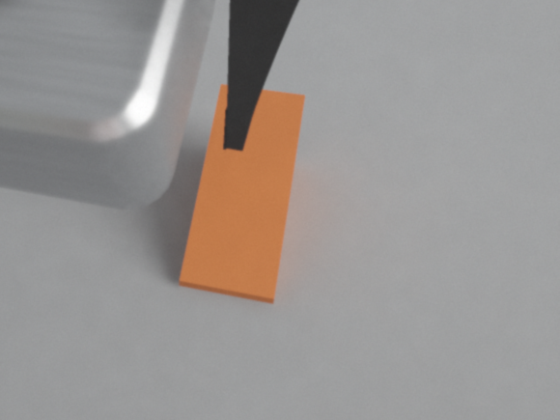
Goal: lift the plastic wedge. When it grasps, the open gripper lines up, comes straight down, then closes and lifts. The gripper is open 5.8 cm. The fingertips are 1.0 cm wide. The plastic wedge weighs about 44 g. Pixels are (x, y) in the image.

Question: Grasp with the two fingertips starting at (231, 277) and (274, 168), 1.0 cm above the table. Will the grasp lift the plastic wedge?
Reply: No.
